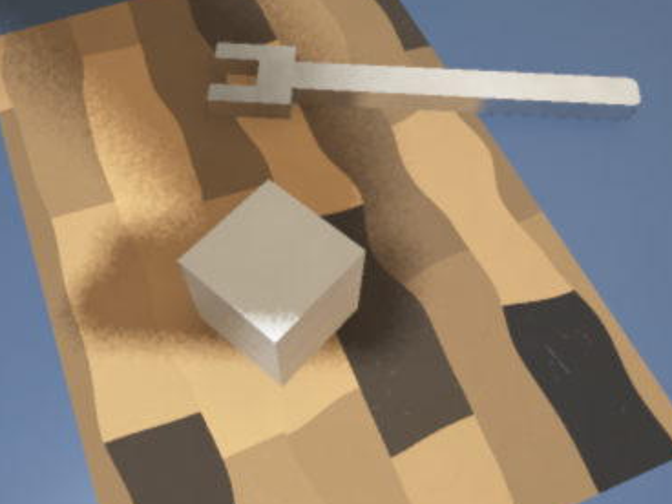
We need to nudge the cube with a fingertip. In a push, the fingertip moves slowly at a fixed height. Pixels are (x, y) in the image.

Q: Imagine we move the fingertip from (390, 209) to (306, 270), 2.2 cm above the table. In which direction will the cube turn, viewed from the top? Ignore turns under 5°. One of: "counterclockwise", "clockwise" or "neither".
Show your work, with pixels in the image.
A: In the image, it goes mostly left.
The center of mass is at (275, 286). Projected to the push's height, it's at (276, 292).
The push's line passes through the center of mass.
Pushing left, through the center of mass, slides it with almost no turn.
Answer: neither
